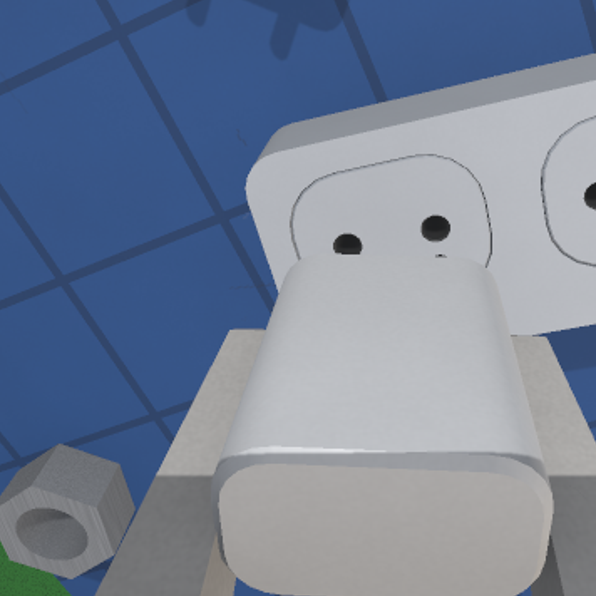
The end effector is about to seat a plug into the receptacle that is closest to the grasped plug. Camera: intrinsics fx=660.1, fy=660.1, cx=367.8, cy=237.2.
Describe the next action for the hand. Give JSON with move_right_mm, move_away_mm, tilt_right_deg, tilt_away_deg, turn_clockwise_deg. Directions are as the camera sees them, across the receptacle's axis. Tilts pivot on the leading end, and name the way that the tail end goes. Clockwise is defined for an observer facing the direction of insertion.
{"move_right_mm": -0.2, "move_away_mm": -0.3, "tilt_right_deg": 1, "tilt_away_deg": 0, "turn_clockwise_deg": -14}
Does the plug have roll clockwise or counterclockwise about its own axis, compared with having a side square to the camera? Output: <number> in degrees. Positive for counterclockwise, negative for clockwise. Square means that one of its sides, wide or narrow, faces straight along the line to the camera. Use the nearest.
1
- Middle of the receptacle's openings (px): (391, 237)
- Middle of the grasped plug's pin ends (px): (391, 262)
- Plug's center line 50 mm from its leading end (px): (383, 437)
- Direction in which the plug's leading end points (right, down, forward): [0.05, -0.41, 0.91]
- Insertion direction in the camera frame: [0.04, -0.42, 0.91]
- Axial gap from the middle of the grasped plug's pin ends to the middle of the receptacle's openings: 10.9 mm
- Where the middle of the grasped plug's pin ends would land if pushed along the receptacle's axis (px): (392, 238)
